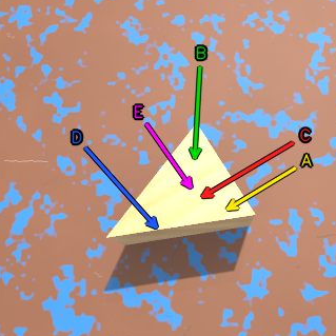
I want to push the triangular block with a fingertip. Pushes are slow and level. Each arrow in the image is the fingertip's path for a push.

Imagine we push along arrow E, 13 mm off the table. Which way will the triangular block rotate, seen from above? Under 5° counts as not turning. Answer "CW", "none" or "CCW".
CW
